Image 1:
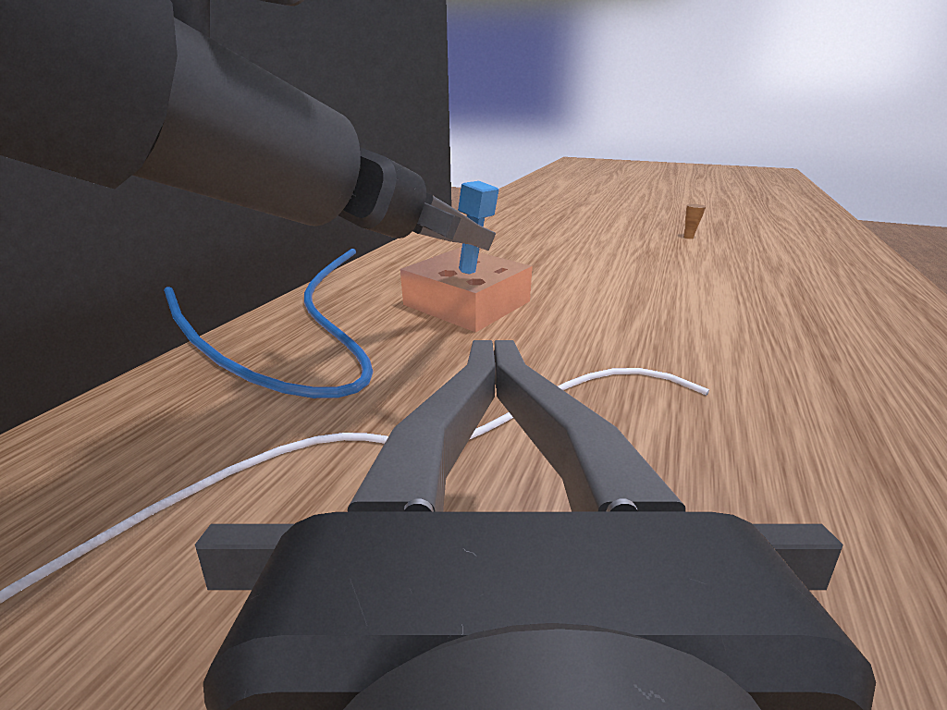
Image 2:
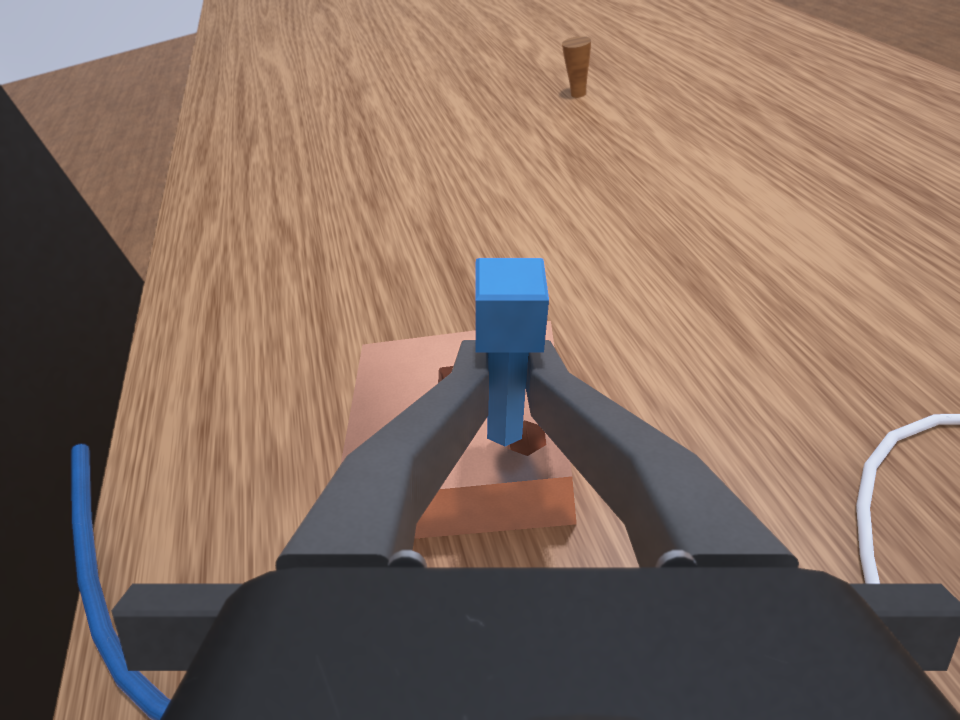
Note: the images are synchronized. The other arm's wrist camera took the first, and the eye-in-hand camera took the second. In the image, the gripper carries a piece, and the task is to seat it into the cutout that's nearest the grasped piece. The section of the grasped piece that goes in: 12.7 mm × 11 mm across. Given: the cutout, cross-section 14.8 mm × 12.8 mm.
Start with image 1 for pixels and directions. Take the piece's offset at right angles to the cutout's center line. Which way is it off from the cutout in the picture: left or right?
Left
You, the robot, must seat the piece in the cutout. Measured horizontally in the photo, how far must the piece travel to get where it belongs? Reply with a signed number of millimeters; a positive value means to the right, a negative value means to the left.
+6.6 mm
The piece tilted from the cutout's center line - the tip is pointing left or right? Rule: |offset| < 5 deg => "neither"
Left
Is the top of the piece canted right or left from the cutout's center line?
Right
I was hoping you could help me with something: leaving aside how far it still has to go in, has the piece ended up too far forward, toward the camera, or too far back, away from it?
back
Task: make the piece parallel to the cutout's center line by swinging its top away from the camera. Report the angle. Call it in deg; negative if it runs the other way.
4
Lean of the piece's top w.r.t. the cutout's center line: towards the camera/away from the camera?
Towards
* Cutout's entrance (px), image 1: [475, 281]
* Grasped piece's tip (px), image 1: [466, 270]
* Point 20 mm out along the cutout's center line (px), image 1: [476, 255]
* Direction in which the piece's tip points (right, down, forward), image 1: [-0.15, 0.81, 0.56]
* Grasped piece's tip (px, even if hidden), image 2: [504, 432]
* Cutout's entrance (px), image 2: [526, 437]
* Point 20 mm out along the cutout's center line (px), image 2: [519, 399]
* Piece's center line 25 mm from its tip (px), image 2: [506, 377]
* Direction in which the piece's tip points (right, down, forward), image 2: [0.00, 0.73, 0.69]
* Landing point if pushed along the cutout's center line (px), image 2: [507, 445]
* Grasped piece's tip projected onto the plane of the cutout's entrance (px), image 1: [467, 280]
